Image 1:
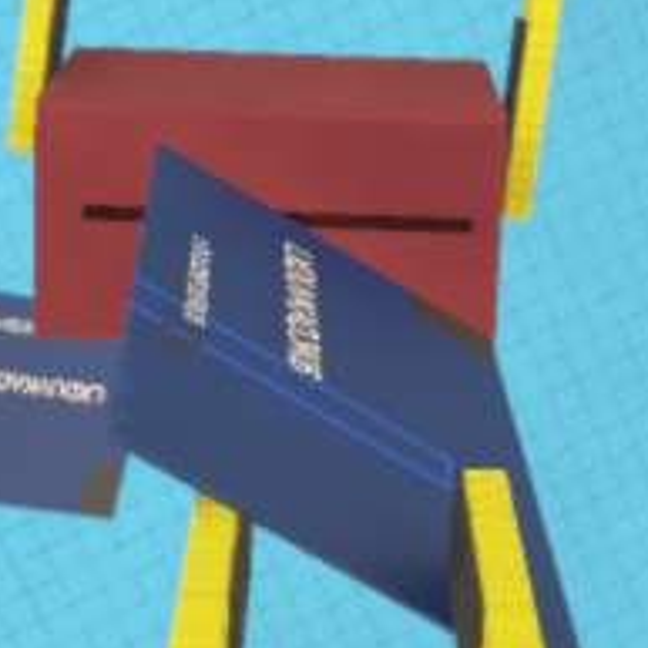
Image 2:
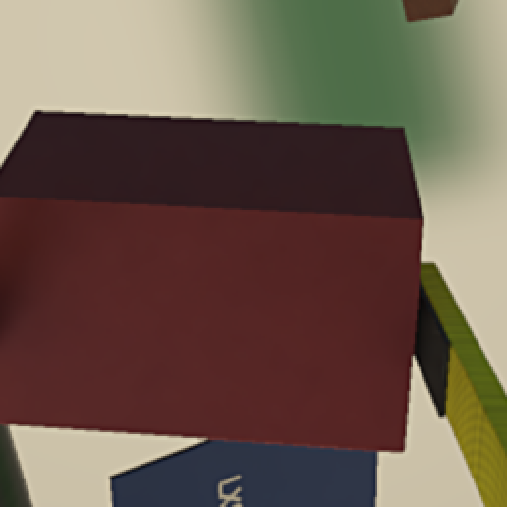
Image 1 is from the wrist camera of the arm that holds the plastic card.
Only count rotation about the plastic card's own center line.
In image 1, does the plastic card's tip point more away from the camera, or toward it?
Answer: away
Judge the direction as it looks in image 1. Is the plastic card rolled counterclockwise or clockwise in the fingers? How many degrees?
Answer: clockwise, 31°
